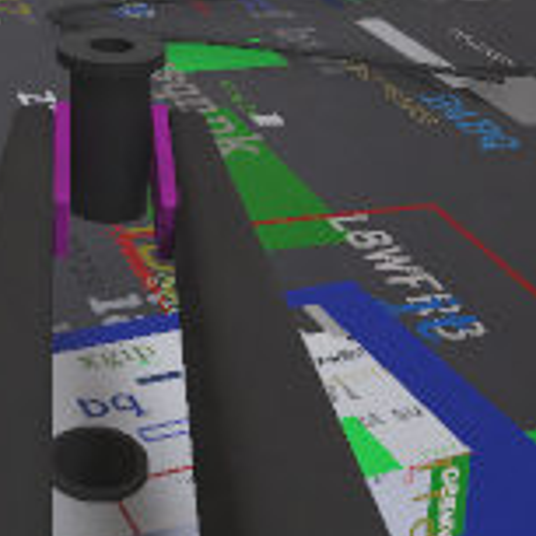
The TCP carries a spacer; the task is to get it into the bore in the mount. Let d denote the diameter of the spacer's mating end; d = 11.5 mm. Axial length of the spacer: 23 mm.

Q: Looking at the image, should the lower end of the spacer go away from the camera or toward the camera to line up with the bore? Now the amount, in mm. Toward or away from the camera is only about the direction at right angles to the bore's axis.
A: toward, 5.5 mm
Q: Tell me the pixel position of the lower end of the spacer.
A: (107, 205)
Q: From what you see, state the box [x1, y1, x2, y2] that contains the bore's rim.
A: [52, 431, 139, 489]
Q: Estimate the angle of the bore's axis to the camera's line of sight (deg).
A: 54°
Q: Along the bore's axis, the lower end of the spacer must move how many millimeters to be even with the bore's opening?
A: 35.2 mm
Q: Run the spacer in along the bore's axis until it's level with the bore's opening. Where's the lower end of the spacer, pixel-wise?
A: (96, 434)
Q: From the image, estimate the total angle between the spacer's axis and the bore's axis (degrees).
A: 2°
